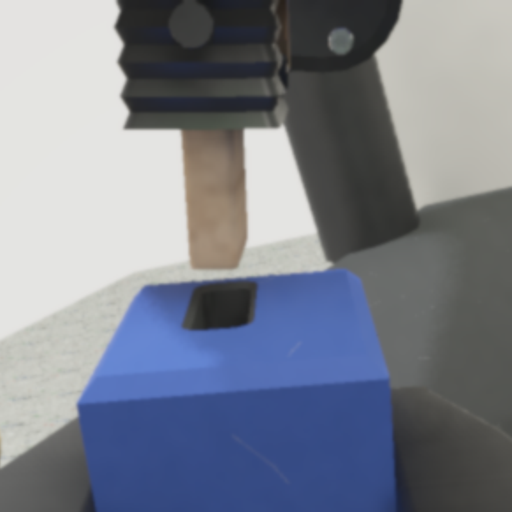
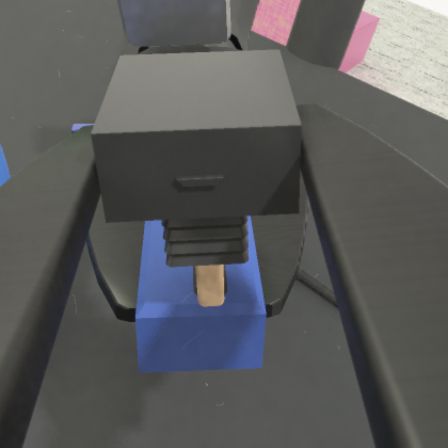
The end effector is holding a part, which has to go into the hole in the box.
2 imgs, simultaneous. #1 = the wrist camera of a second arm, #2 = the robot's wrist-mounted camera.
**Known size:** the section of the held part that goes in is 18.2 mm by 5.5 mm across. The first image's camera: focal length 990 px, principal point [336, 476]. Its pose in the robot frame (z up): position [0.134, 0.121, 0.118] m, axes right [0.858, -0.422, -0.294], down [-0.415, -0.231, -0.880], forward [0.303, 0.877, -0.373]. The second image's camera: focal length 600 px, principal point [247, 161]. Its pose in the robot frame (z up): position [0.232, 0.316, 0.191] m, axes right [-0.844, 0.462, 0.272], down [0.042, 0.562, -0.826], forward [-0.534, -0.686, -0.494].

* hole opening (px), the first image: [222, 303]
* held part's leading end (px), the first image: [220, 253]
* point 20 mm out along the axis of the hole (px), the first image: [199, 114]
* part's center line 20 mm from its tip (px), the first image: [211, 70]
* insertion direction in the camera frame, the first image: [0.07, 0.90, 0.42]
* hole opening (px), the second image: [209, 267]
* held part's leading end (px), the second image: [211, 278]
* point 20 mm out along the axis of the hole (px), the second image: [210, 196]
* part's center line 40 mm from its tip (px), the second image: [200, 115]
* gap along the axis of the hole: 3.8 mm
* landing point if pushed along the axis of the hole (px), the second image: [211, 291]
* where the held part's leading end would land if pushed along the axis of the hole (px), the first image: [224, 285]
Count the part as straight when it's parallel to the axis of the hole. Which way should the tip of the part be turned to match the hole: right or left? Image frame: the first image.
Right
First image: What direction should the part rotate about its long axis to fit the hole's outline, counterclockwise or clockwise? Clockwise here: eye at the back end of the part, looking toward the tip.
counterclockwise
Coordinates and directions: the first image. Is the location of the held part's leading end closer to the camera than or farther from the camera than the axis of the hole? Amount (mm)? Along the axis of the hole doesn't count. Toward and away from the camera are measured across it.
farther, 8.3 mm
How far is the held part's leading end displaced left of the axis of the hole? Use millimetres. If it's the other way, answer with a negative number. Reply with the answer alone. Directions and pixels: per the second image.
-0.5
